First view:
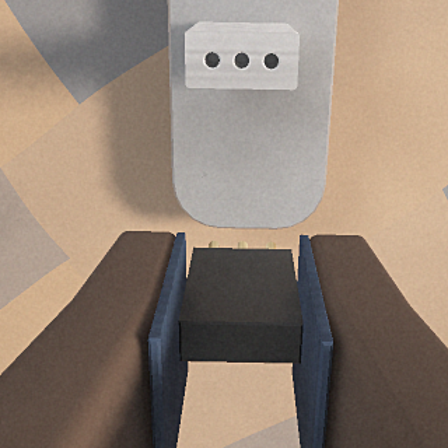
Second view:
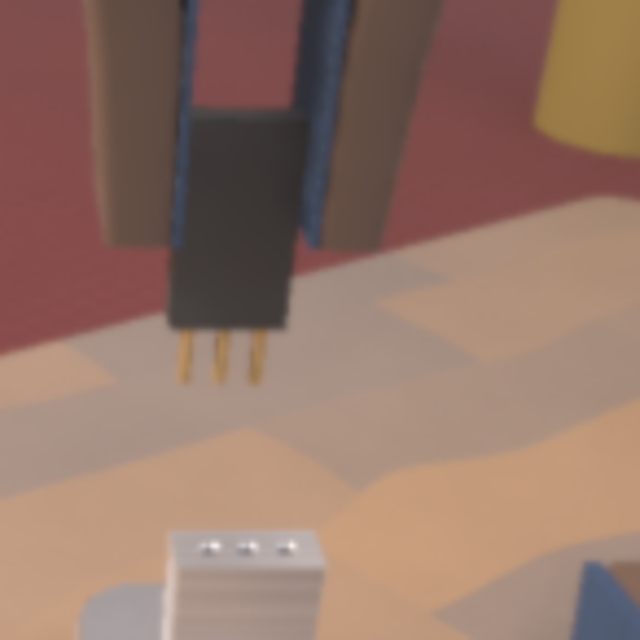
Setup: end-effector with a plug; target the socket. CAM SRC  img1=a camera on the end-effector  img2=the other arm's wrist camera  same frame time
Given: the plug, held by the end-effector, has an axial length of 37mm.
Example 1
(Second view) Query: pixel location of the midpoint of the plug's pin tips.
(219,381)

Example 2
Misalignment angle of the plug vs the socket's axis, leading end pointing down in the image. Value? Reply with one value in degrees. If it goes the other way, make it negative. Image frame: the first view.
-0.8

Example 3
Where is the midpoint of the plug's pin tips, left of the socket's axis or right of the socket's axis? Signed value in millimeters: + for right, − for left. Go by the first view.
0.2

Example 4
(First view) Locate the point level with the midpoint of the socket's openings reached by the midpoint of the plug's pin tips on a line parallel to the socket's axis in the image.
(242,230)

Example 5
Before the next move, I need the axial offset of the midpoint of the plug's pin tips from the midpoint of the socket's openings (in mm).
8.8

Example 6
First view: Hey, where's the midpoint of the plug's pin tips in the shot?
(242,246)

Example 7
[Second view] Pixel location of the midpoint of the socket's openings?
(247,548)

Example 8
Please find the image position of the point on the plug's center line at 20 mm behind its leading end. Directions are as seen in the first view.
(241,292)

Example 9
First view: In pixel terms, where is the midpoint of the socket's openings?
(241,60)

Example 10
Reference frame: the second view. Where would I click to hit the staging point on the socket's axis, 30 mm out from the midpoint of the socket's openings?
(272,330)

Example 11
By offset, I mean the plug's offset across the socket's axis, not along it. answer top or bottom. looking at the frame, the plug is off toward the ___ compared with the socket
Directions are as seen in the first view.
bottom

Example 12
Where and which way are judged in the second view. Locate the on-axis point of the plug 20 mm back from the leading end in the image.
(232,242)

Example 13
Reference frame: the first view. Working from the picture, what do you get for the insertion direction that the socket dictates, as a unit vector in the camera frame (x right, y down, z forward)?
[0.01, -0.43, 0.90]

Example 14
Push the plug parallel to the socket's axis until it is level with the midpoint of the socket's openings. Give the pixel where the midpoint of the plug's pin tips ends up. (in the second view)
(213,437)
